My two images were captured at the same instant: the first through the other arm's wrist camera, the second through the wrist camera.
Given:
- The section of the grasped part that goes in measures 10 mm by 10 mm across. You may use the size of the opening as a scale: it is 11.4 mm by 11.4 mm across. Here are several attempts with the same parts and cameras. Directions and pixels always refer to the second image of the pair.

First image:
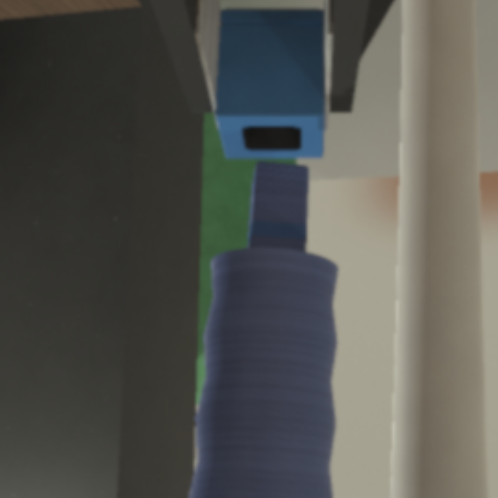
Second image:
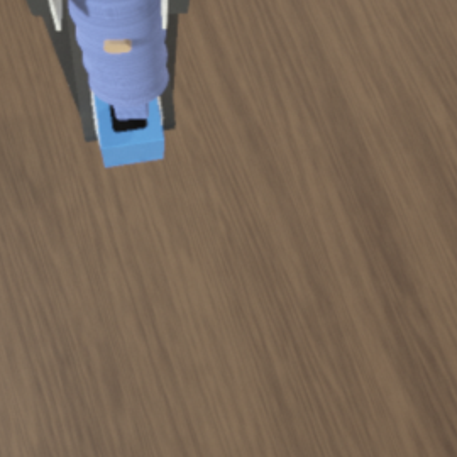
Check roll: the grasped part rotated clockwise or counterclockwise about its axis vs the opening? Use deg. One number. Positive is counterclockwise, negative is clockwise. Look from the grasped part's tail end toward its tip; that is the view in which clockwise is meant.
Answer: -8

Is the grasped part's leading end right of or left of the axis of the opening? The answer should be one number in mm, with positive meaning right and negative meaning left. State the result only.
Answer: 2

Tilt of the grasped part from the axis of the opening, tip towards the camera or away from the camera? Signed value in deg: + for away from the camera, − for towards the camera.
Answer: -5

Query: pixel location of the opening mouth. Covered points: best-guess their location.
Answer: [128, 113]

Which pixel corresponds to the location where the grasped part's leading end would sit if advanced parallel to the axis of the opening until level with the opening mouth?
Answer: [133, 112]

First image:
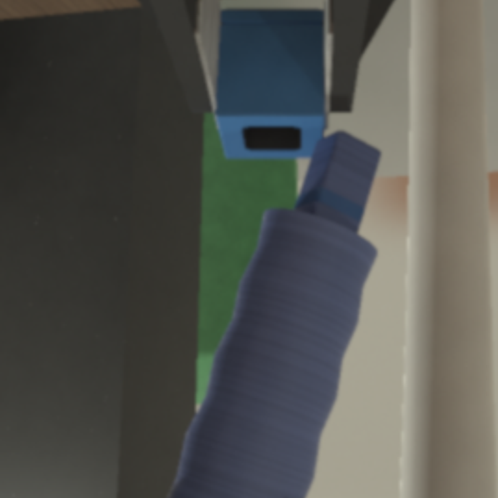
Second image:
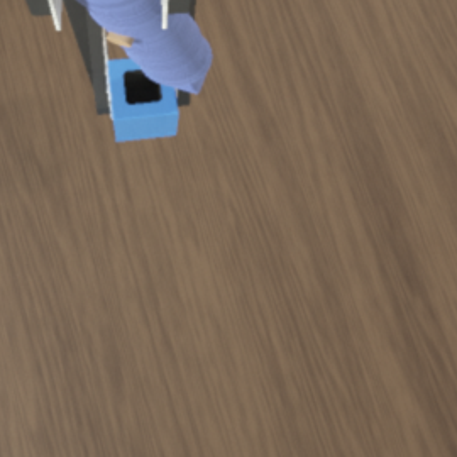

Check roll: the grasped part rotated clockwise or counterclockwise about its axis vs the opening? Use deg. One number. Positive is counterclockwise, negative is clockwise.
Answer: -29

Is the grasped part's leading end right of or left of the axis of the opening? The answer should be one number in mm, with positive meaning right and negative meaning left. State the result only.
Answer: 14

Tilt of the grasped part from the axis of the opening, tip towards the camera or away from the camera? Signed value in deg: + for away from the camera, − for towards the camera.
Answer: 3

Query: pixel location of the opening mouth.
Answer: [142, 86]

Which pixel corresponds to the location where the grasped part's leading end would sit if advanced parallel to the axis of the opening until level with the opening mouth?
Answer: [189, 78]

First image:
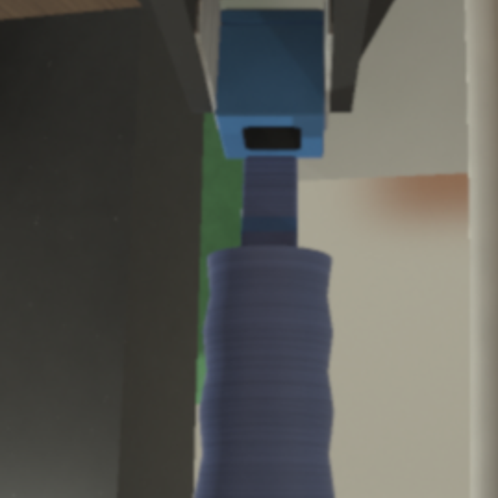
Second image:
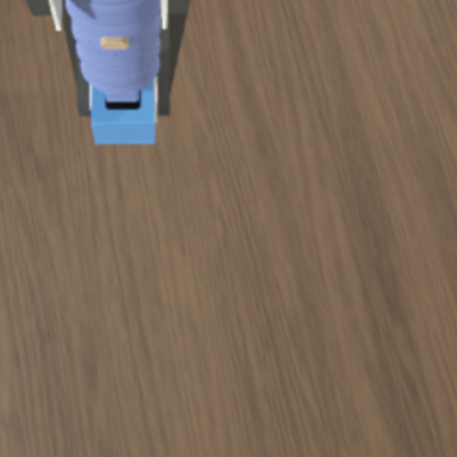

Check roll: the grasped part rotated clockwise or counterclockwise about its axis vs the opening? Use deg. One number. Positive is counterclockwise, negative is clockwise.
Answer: 0

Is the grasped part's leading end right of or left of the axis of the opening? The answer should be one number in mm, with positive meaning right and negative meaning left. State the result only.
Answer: 0

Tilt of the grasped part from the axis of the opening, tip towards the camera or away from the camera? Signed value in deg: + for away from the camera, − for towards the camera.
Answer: 0

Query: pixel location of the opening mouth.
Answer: [123, 93]

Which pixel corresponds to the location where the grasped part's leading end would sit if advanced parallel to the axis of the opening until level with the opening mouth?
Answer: [123, 93]

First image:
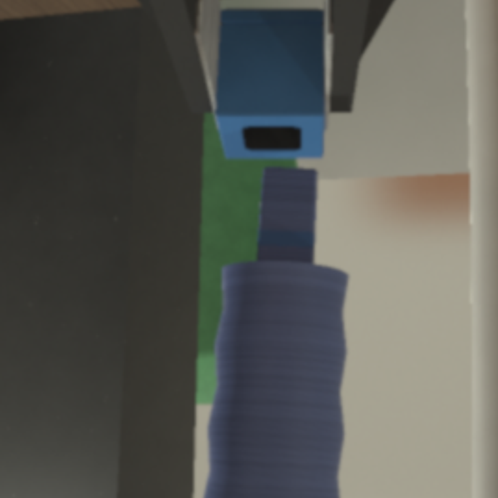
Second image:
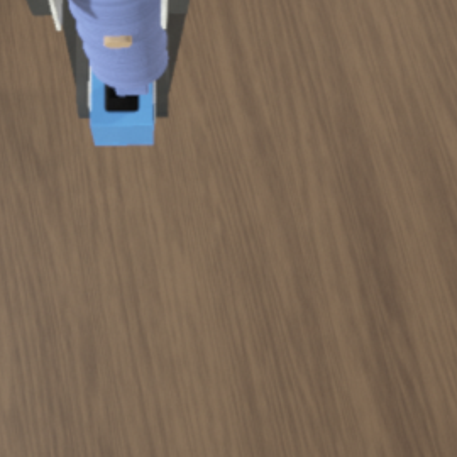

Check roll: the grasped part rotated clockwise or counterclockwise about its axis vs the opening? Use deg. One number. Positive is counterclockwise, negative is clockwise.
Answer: 0

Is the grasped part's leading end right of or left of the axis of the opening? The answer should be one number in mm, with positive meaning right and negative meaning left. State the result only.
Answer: 4

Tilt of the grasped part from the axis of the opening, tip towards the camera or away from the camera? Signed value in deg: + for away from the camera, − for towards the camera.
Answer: 1

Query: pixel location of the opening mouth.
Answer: [122, 95]

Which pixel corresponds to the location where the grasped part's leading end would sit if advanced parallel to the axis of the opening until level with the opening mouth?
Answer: [133, 89]

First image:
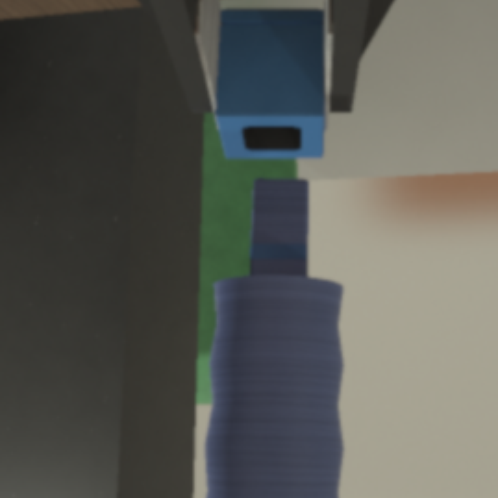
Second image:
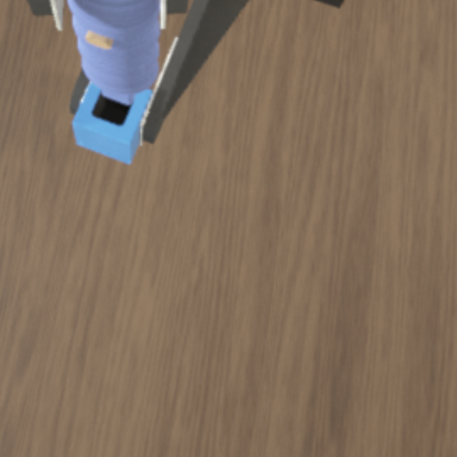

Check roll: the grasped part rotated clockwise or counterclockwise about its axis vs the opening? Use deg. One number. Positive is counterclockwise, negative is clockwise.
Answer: -1

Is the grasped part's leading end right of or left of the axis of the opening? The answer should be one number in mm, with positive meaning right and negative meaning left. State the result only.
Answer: 3

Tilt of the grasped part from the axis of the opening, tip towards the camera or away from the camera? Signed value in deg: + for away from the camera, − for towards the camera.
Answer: 1

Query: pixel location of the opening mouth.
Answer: [113, 106]

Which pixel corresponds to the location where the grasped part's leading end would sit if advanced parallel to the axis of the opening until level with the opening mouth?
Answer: [122, 99]

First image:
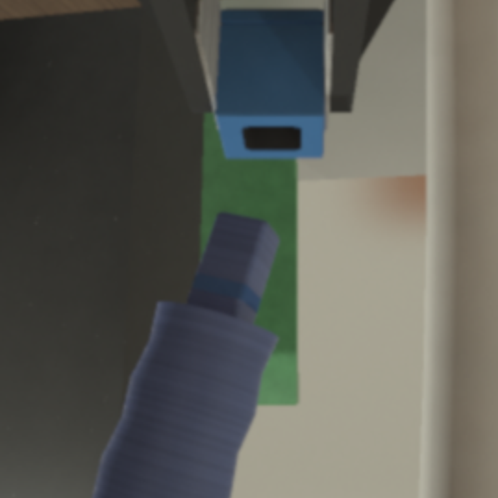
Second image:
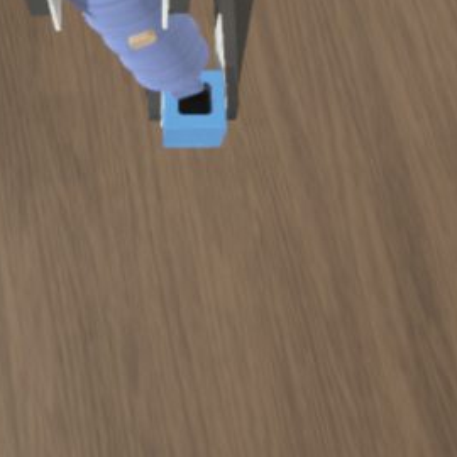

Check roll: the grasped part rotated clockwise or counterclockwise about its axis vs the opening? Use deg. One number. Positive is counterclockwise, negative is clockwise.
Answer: 13

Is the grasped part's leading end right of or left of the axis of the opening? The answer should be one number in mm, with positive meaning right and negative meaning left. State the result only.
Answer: -4

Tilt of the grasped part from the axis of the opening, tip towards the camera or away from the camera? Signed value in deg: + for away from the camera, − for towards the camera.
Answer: 3

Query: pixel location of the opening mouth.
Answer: [194, 98]

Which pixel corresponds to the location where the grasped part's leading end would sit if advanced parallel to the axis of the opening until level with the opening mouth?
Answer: [182, 100]
